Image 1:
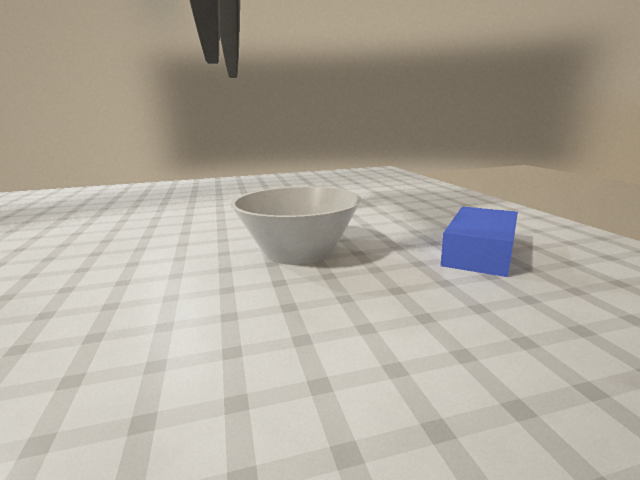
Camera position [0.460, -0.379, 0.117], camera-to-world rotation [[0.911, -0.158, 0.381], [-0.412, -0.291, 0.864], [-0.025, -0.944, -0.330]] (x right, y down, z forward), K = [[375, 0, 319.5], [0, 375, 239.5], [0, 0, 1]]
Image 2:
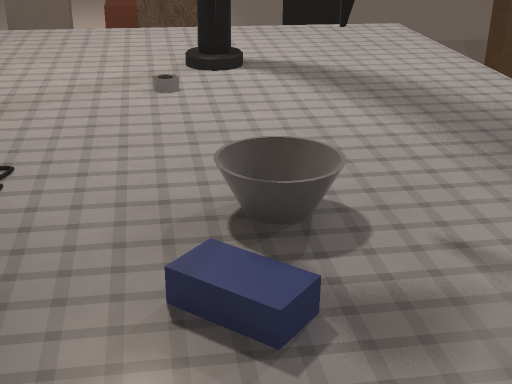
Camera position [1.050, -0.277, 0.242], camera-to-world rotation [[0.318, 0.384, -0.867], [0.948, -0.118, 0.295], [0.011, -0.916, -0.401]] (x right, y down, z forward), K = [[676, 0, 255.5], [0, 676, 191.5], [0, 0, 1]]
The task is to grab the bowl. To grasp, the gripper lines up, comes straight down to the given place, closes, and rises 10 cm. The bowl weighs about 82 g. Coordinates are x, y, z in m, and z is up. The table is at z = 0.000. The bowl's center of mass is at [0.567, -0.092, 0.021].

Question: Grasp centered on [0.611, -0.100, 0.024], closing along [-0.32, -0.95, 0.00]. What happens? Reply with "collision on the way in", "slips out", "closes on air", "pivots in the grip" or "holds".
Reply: slips out
